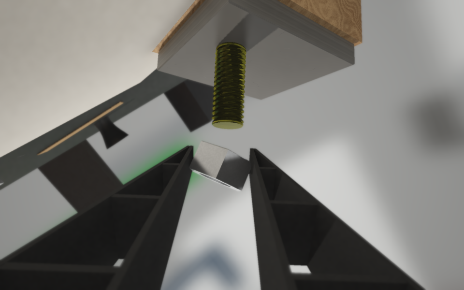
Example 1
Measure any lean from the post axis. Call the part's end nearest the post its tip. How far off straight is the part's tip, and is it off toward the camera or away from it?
2°, away from the camera
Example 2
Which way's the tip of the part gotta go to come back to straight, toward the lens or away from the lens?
Toward
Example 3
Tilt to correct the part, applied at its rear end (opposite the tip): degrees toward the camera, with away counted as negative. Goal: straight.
-2°
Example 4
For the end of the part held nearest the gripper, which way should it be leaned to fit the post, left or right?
right
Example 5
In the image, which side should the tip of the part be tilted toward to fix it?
Left
